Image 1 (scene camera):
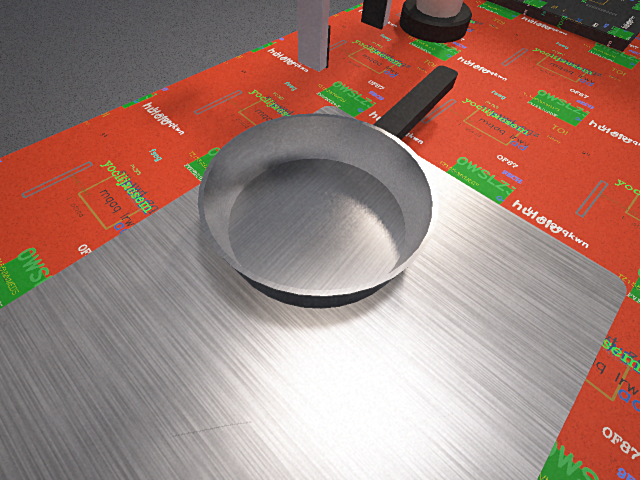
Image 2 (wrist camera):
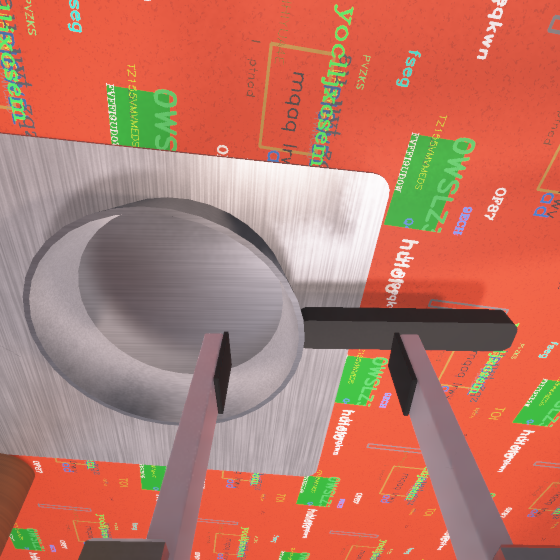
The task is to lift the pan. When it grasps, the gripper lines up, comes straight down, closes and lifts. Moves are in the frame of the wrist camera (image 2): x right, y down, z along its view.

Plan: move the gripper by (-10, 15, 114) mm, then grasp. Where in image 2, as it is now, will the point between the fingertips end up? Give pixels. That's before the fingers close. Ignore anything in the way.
(283, 340)

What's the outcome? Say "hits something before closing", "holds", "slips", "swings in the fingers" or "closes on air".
swings in the fingers
